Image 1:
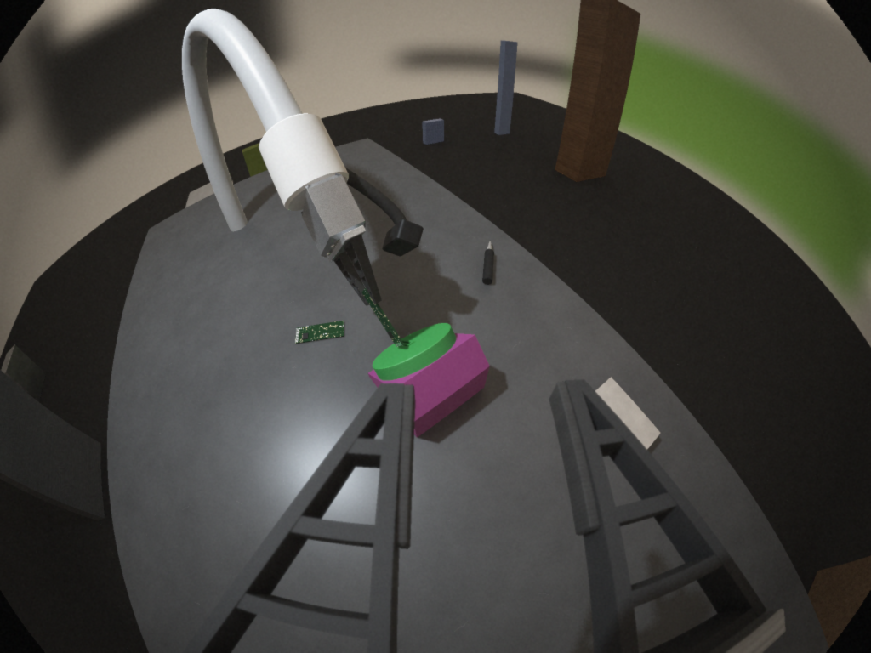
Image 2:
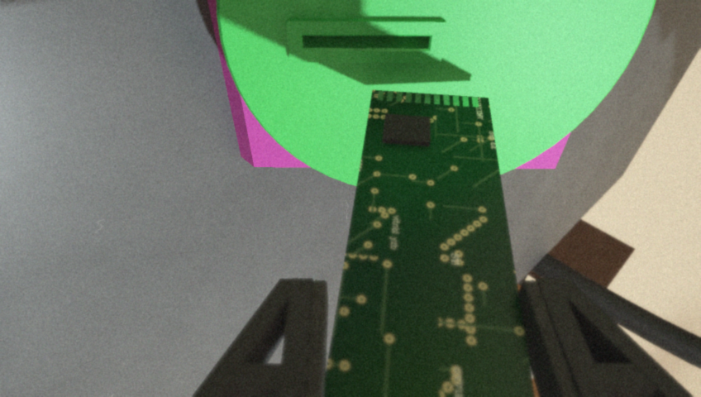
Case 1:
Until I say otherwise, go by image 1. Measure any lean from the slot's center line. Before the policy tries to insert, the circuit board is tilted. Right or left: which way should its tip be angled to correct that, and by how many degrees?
Left, 4 degrees
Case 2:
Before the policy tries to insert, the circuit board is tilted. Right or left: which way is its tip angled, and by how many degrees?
Right, 4 degrees
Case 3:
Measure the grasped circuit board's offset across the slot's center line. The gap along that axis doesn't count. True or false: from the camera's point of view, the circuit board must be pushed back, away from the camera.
True
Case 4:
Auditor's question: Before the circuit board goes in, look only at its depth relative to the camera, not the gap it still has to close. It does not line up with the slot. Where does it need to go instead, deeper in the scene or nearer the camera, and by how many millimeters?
Deeper in the scene, 16 mm
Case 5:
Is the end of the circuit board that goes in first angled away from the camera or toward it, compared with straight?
toward
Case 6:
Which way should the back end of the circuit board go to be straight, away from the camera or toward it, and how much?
Toward the camera, 6 degrees.
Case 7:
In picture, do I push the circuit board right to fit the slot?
Yes
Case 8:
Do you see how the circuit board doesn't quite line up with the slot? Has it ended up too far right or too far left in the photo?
It's ended up too far left.
